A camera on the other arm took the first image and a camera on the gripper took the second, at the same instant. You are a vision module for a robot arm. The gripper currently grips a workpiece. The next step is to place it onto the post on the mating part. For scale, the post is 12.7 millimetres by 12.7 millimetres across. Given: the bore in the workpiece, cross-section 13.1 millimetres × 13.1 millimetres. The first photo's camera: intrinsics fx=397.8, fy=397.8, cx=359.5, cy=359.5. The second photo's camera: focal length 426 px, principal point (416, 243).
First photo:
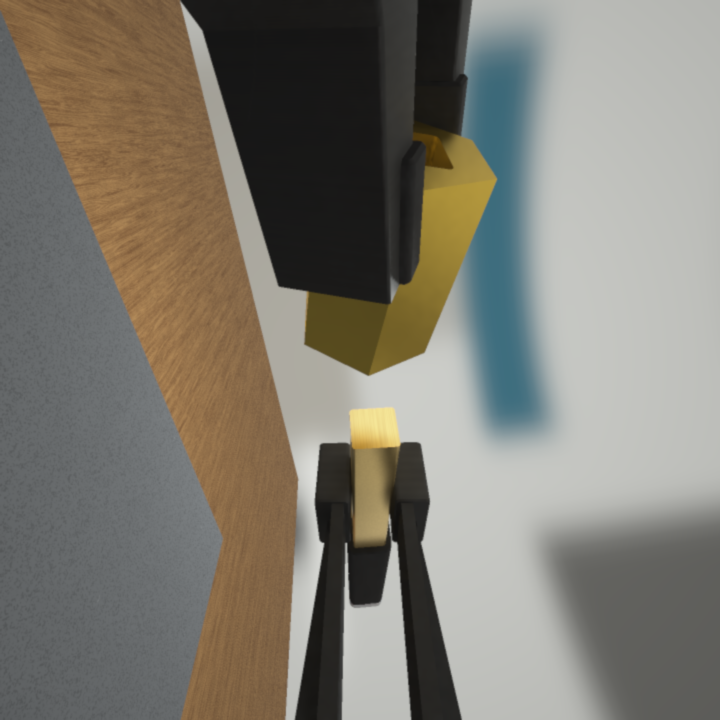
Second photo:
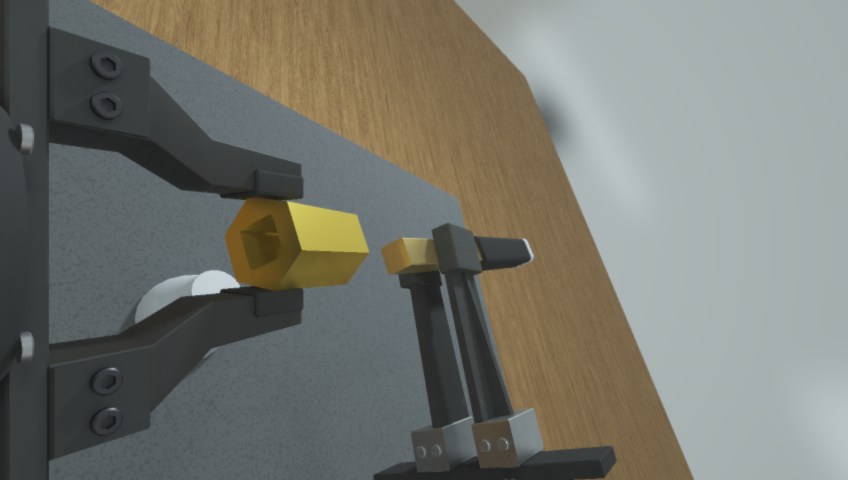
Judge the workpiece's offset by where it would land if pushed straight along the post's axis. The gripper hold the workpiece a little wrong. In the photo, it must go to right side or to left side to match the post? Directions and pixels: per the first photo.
Right side

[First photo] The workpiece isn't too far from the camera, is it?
Yes, it is.

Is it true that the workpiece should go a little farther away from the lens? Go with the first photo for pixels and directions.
No

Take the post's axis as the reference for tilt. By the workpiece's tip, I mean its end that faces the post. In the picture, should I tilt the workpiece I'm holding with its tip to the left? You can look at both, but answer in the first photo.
No

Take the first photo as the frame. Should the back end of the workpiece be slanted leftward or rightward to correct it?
It should be slanted leftward.

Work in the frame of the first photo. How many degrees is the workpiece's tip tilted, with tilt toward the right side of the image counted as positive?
-9.0°
